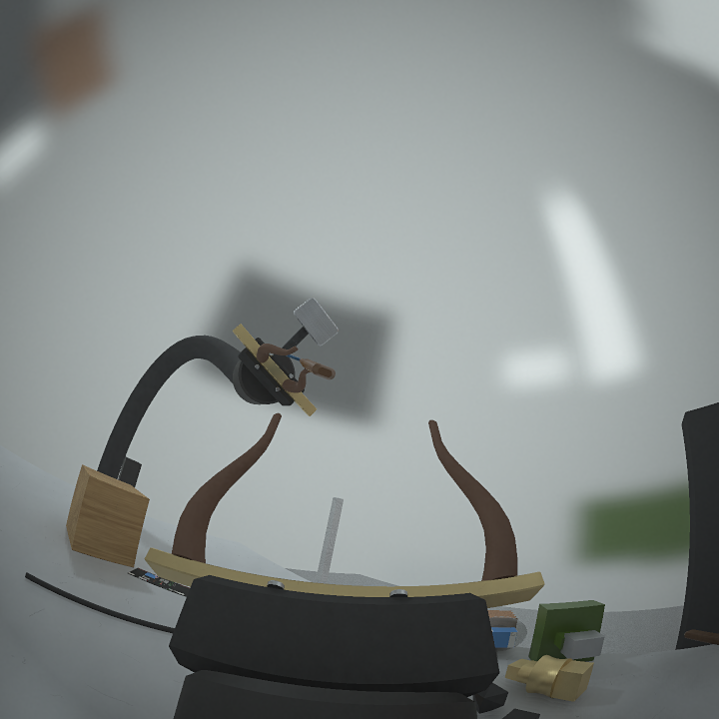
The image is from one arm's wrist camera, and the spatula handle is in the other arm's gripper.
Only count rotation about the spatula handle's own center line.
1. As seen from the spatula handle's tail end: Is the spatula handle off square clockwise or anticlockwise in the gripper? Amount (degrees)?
clockwise, 27°
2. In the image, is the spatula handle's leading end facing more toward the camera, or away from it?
toward
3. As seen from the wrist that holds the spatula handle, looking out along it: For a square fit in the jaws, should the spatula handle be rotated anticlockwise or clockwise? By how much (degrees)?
anticlockwise, 27°
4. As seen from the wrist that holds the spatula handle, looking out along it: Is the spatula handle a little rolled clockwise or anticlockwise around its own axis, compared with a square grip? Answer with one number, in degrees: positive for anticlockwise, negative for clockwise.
-27
